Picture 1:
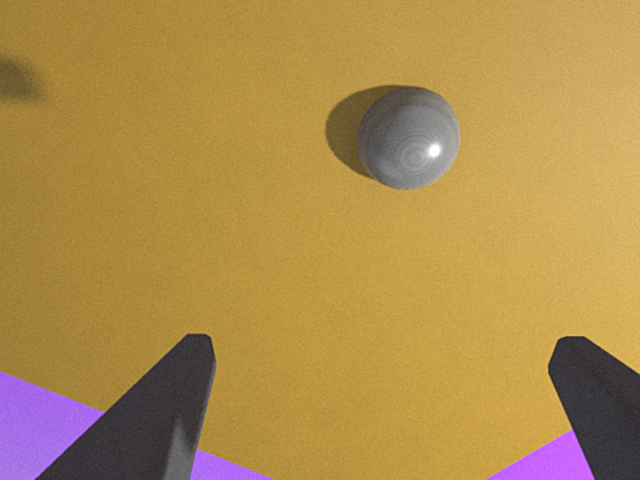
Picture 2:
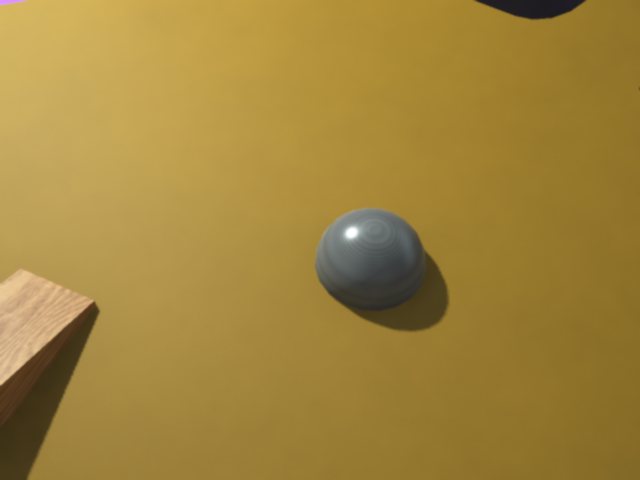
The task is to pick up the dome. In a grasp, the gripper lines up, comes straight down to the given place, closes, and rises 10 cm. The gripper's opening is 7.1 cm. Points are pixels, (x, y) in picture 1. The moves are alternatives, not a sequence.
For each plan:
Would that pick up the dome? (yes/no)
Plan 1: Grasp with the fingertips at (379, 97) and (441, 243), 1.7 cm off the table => no
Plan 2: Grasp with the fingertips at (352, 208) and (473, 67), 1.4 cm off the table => no
